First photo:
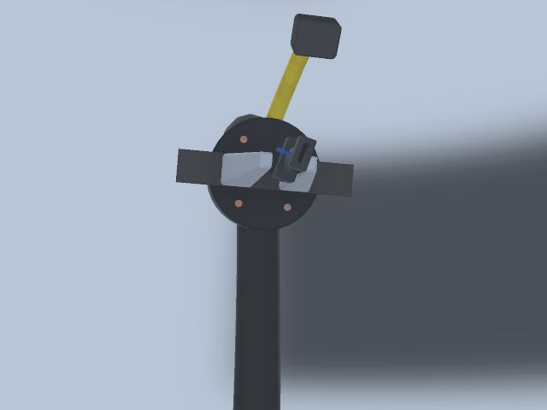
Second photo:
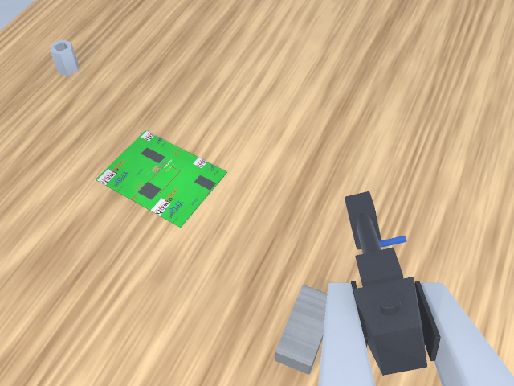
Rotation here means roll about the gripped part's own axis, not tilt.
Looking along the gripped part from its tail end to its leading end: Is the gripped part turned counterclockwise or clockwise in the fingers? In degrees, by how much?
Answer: counterclockwise, 16 degrees
